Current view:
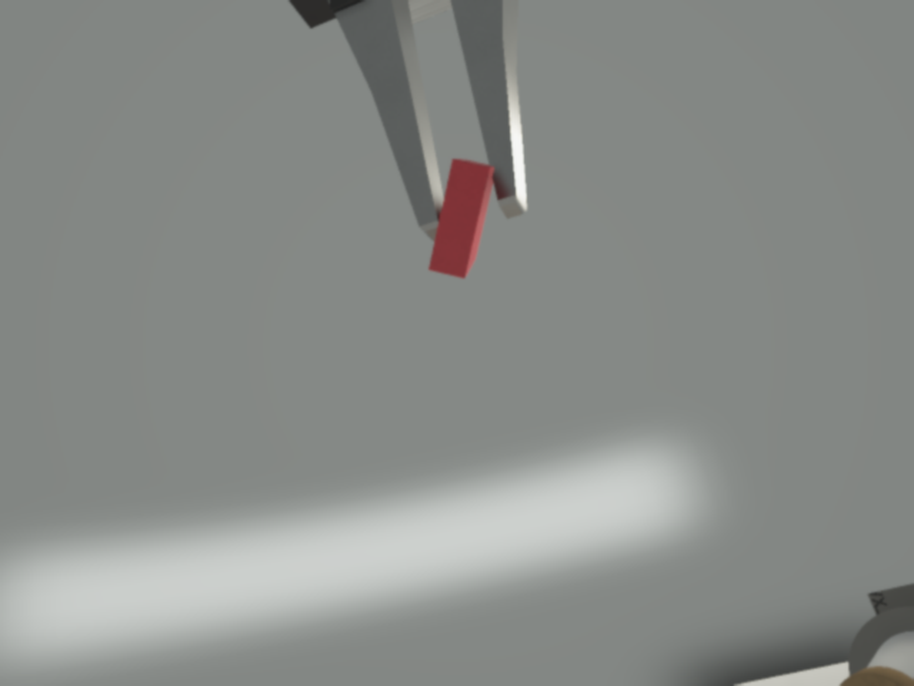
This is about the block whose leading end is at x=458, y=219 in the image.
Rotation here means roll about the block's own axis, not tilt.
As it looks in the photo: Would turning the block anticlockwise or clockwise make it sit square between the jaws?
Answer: Anticlockwise
